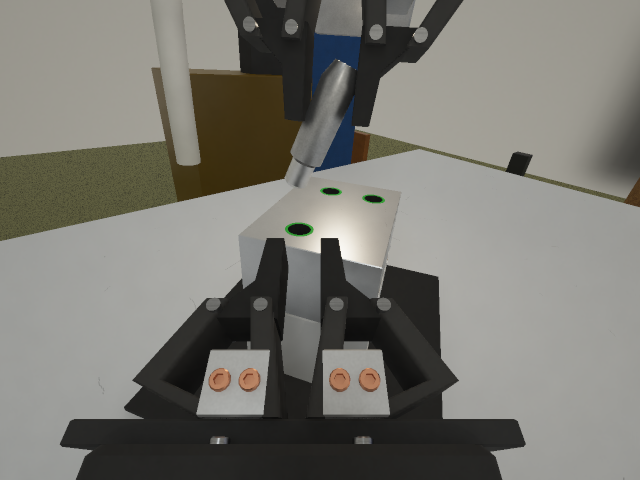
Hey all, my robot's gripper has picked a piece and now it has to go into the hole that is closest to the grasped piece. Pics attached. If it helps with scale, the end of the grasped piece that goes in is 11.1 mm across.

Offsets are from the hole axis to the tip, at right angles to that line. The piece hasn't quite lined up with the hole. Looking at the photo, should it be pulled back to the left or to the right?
It should be pulled back to the right.
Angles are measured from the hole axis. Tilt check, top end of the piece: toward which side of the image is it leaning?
Right
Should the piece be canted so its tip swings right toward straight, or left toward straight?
Right
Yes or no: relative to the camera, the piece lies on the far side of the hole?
Yes
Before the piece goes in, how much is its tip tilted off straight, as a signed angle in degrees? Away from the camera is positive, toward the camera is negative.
+3°
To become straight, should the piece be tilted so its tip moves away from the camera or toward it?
It should be tilted so its tip moves toward the camera.
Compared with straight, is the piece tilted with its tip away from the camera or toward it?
It's tilted with its tip away from the camera.
